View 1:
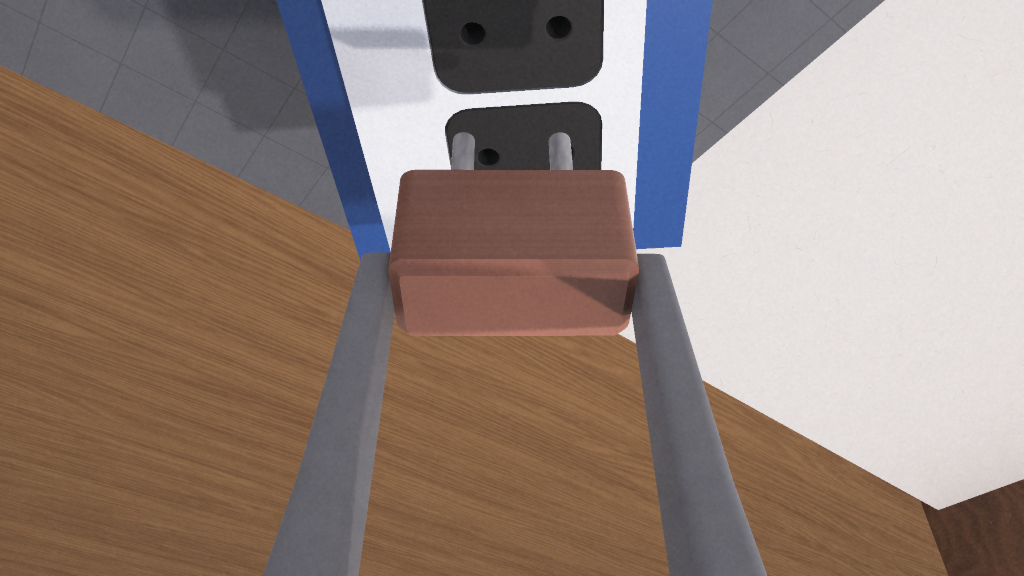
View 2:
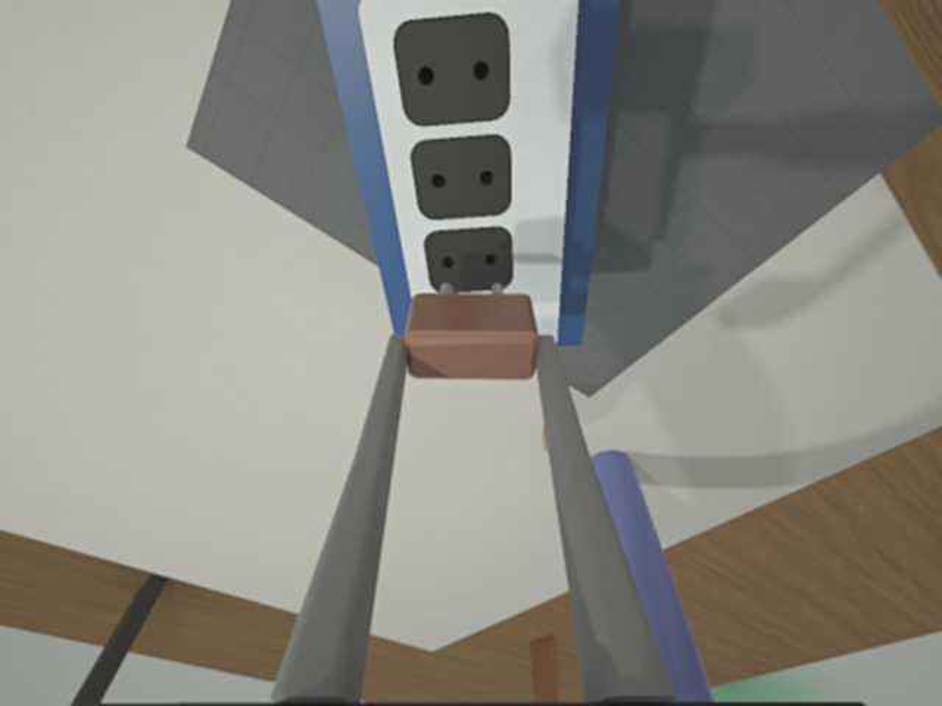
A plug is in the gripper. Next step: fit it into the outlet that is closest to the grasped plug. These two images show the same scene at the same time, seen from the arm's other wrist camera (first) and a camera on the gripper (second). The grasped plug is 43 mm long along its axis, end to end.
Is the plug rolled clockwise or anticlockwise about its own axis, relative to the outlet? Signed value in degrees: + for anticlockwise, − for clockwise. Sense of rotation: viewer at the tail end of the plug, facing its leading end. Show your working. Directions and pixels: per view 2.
Across its leading end, its midline runs from (441, 287) to (502, 287)
Matched to the outlet, that would run from (441, 289) to (502, 285)
So it's rolled about 5° clockwise
So: -5
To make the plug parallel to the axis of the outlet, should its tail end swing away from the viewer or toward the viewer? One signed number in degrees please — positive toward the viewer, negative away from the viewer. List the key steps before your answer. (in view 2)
If it were straight, the plug would be seen about 30° from end-on
It's seen about 30° from end-on
Its tail end leans 30 - 30 = 0°
So: 0
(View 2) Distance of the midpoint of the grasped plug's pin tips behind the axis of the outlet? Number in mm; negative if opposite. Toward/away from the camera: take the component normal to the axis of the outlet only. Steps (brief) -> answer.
View 2: leading end at (471, 287), outlet at (469, 261)
View 1: leading end at (511, 139), outlet at (515, 31)
Let g be the gap along the axis, d the offset away from view 2's camera, and s the offset to the right in view 2
s ≈ 1.1 mm
In view 2 it looks 9.6 mm out along the axis: 0.44 g + 0.9 d - 0.01 s = 9.6
In view 1 it looks 20.4 mm out along the axis: 0.51 g - 0.86 d - 0.03 s = 20.4
Solving: g = 31.8 mm, d = -4.9 mm
So: -4.9
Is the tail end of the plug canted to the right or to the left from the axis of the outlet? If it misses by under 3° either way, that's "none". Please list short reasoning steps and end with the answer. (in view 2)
Leading end at (471, 287)
30 mm back along its center line: (471, 334)
If it were straight, that would be at (471, 333)
The difference has a component of 0.2 px to the right
At about 3.09 px/mm, that's 0.2 / 3.09 = 0.1 mm
Its tail end leans asin(0.1 / 30) = 0° that way
So: none
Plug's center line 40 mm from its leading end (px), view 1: (513, 291)
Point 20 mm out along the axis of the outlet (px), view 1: (516, 84)
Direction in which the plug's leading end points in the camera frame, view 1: [-0.01, -0.75, 0.66]
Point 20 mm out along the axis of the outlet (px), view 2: (469, 283)
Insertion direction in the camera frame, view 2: [0.00, -0.62, 0.78]
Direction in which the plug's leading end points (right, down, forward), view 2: [0.00, -0.62, 0.78]
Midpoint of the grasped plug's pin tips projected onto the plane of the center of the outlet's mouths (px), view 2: (472, 251)
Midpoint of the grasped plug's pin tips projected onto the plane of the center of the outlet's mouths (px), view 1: (510, 50)
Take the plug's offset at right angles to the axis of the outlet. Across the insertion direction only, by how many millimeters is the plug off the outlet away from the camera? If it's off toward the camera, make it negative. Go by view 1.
+4.8 mm
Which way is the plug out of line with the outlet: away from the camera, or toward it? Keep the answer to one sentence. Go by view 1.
It is out of line away from the camera.
